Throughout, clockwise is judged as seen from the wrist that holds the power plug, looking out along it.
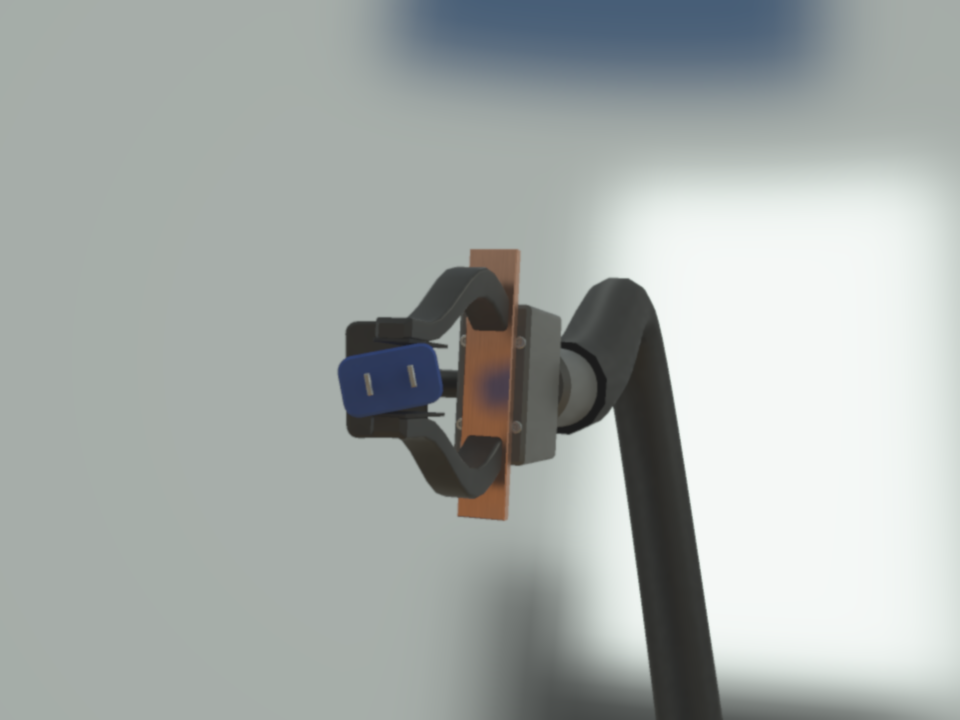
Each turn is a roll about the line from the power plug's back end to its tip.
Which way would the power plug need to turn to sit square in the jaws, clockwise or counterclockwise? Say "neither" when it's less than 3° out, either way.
Counterclockwise
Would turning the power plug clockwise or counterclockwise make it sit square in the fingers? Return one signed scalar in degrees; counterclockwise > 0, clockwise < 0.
14
